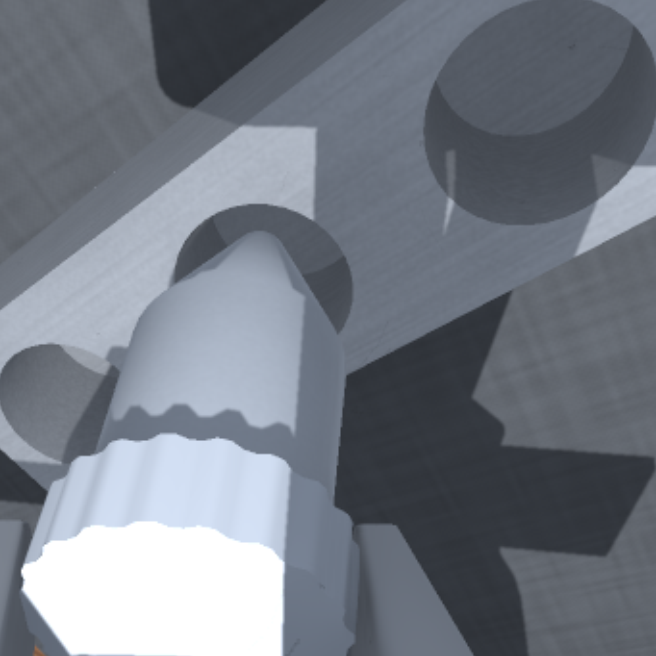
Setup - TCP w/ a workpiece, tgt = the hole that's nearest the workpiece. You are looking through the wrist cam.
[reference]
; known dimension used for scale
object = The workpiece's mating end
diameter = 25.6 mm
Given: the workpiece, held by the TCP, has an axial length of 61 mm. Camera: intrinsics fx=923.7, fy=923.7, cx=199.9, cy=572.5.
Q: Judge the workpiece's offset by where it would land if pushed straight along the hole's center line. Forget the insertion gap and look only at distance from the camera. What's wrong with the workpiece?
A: Too close to the camera.

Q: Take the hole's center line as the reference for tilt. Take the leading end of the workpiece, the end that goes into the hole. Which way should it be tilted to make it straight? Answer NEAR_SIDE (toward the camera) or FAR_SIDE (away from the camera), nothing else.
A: FAR_SIDE

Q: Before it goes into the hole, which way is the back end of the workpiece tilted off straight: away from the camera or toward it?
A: The back end is tilted 4° away from the camera.

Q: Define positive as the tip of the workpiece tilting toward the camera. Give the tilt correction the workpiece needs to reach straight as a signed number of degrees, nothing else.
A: -4

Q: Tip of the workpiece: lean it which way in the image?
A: Right

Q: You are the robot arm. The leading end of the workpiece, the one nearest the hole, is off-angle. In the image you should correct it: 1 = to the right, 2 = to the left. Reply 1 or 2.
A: 1

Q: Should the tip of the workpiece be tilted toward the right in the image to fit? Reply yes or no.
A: yes
